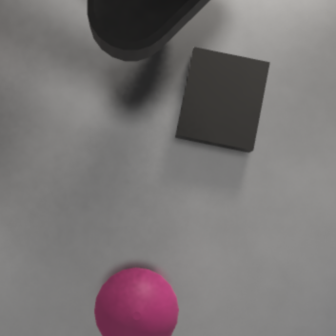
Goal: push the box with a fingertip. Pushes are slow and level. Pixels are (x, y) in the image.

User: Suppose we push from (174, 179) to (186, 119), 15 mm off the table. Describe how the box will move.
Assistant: It slides, and turns clockwise by about 15° (seen from above).
